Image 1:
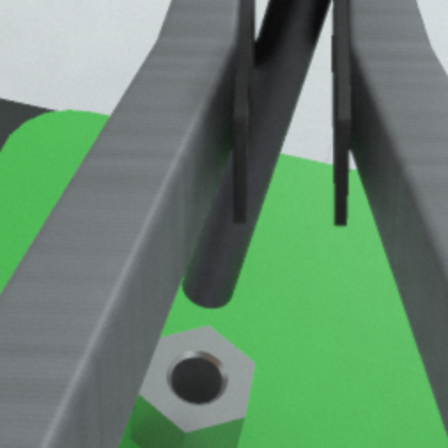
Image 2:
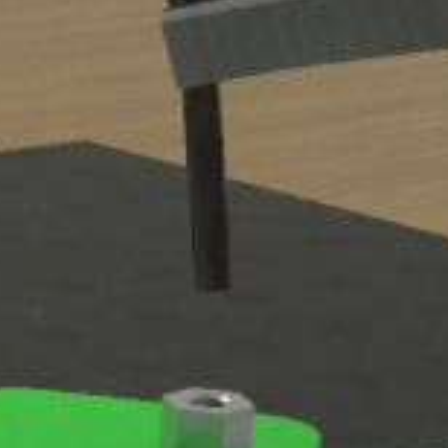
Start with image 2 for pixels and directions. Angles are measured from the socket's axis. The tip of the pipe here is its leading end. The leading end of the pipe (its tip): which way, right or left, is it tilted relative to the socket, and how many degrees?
Right, 8°
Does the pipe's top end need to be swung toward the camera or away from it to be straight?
The top end needs to be swung toward the camera.
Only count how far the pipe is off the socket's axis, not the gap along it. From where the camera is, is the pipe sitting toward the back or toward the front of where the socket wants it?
front
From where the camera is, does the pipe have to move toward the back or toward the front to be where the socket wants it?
back
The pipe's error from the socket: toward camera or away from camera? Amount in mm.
Toward camera, 1.0 mm.
